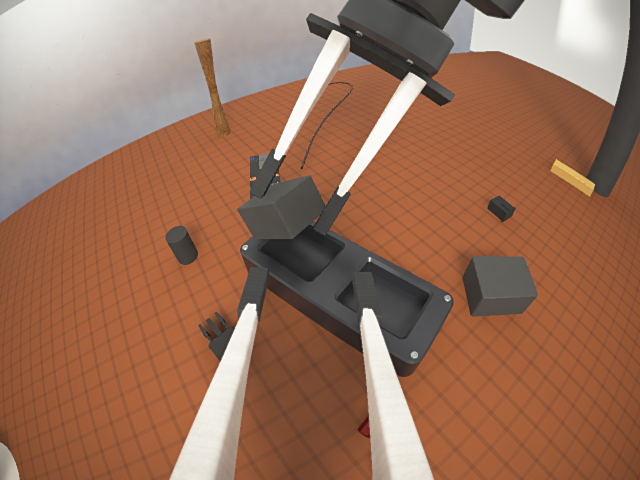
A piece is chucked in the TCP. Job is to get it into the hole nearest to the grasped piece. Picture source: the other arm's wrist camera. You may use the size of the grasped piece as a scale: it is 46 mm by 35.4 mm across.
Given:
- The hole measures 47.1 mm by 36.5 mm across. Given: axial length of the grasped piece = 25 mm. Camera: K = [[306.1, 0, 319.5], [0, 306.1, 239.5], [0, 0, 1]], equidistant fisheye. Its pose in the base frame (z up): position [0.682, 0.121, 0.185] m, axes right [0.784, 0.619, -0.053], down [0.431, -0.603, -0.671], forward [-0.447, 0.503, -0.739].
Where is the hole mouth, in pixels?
[300, 246]
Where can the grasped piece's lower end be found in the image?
[289, 224]
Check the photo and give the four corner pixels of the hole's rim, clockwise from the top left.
[258, 247], [292, 217], [343, 245], [309, 280]
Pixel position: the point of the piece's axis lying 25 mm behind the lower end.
[271, 192]
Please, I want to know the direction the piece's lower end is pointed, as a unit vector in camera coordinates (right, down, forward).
[0.42, 0.82, 0.39]
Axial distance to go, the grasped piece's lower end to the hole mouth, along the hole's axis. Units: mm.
13.6 mm
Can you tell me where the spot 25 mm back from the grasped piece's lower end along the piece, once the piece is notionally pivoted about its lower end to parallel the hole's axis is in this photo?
[284, 196]
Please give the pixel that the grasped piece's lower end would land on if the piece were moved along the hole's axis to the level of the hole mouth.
[291, 238]
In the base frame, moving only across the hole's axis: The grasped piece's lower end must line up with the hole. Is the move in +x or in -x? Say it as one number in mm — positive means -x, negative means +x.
-10.2
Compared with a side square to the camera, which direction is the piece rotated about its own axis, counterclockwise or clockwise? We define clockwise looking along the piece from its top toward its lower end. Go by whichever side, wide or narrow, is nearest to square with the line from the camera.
Counterclockwise
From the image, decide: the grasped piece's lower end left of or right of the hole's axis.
Left
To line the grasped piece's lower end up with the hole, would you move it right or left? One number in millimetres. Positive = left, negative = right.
-5.1
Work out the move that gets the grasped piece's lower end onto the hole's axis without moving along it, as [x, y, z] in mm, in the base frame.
[10.2, -2.3, 0.0]
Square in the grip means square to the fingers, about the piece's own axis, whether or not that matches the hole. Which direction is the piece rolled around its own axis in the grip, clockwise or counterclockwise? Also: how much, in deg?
Clockwise, 27°
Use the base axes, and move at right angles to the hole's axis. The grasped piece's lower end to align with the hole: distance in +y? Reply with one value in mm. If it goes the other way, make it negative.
-2.3
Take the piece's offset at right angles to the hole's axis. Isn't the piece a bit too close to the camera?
No
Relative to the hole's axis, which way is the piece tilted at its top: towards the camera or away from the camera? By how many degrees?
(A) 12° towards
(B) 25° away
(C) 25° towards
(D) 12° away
B
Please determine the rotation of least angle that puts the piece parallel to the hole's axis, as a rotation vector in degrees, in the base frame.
[2, 31, 0]
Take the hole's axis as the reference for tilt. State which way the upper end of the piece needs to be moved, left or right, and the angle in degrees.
Right, 18 degrees
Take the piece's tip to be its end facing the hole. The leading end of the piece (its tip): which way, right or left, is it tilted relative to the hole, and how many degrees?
Right, 18°
